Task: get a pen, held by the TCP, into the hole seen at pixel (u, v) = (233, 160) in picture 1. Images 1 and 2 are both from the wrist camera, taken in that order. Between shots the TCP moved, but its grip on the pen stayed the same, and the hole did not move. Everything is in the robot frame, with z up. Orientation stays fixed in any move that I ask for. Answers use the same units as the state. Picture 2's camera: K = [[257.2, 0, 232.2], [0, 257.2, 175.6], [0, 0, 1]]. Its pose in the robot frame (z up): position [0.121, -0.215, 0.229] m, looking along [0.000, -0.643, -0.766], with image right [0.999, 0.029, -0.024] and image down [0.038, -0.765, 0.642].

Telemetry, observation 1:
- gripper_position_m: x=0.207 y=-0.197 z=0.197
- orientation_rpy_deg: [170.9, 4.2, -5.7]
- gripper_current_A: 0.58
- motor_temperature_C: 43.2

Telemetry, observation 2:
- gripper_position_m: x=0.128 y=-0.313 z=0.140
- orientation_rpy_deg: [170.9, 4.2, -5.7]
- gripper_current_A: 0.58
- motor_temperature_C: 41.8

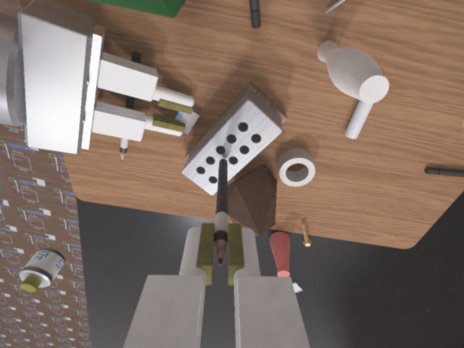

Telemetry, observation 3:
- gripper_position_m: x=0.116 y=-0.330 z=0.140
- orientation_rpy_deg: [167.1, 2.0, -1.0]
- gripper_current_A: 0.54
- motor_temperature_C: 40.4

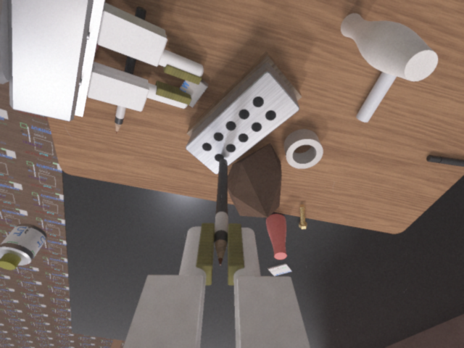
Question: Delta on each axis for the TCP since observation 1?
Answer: x=-0.091 y=-0.133 z=-0.057
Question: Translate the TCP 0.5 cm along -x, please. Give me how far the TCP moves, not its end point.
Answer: x=-0.005 y=0.000 z=0.000
